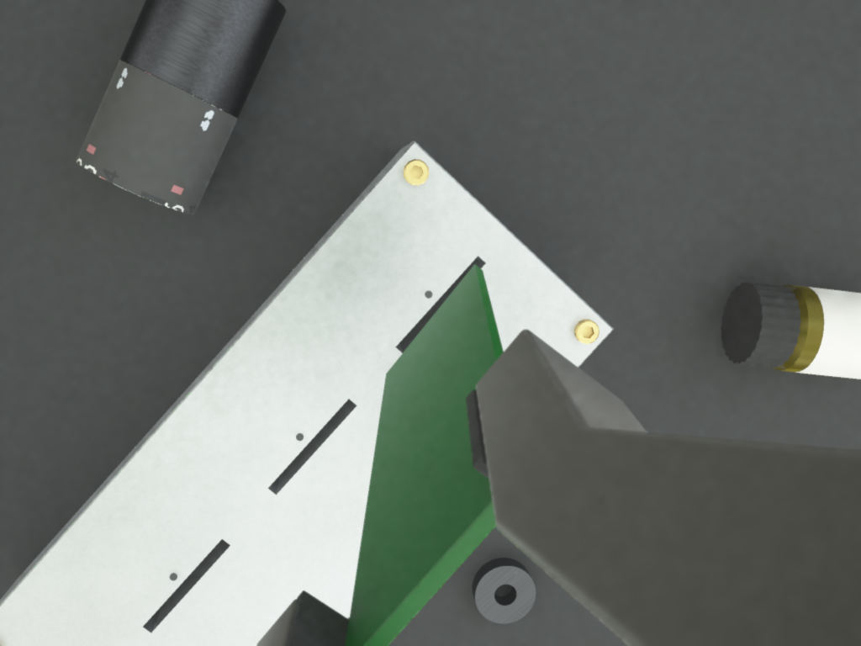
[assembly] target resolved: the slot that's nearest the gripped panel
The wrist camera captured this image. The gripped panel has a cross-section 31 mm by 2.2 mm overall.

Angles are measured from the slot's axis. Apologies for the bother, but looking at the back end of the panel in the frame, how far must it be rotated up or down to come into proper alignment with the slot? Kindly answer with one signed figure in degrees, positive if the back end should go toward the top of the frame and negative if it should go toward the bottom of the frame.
+8°
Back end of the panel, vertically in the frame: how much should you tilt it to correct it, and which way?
8°, up
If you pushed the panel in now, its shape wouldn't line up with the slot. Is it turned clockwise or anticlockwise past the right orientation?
It's turned anticlockwise past it.
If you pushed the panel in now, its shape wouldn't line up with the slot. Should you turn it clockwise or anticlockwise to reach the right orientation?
Turn it clockwise.
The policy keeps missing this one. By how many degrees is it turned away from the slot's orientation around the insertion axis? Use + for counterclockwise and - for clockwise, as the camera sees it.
5°
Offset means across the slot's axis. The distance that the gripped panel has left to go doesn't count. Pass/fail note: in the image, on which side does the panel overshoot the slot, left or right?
Left
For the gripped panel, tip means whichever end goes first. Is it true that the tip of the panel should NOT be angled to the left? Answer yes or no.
no
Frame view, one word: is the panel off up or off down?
up
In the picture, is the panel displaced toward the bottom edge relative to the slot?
No
